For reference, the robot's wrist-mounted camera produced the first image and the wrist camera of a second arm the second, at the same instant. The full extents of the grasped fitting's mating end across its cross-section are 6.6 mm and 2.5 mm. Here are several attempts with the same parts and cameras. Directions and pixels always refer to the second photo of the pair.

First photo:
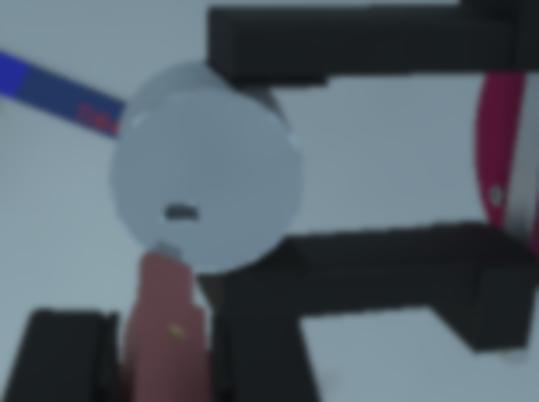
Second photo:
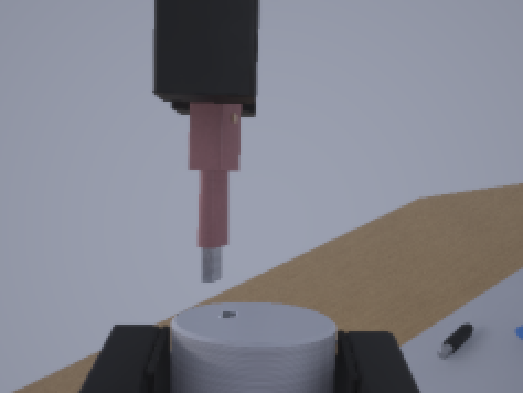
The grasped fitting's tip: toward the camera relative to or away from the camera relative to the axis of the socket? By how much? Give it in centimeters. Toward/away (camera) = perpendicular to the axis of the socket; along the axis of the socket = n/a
away, 0.30 cm
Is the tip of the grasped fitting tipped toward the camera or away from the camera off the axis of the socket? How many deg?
0°
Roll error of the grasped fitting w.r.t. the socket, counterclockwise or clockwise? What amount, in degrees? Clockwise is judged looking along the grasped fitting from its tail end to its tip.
clockwise, 22°
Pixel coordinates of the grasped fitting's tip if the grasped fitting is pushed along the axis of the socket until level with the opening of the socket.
(211, 310)

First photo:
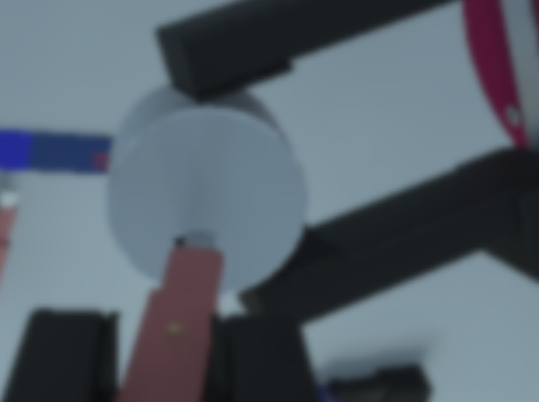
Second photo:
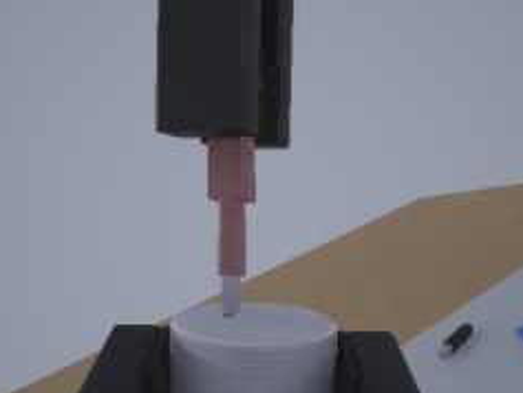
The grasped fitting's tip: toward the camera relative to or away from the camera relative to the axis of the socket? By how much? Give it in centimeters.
toward, 0.20 cm
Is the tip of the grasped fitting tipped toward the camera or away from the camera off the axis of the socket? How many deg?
toward, 11°
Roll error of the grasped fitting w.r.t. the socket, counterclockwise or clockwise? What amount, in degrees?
clockwise, 18°
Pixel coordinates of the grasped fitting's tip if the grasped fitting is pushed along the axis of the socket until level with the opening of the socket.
(232, 315)

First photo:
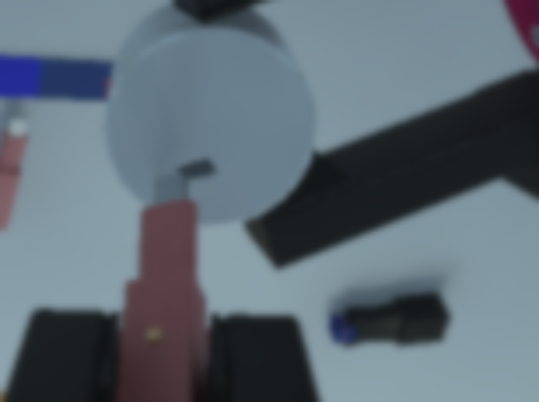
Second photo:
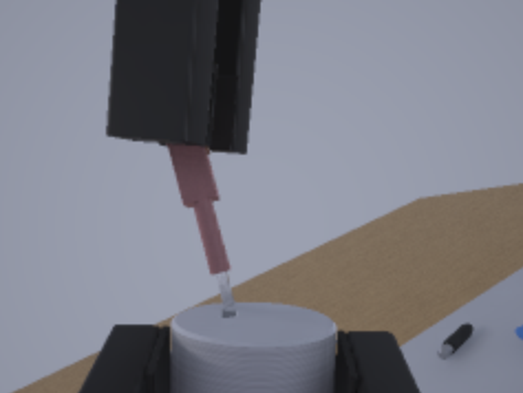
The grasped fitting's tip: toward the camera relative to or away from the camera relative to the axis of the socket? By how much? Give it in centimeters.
away, 0.48 cm
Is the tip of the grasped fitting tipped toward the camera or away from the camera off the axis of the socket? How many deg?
toward, 8°
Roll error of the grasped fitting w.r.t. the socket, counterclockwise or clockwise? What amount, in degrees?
0°
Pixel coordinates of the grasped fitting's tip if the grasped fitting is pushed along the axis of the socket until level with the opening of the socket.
(229, 309)
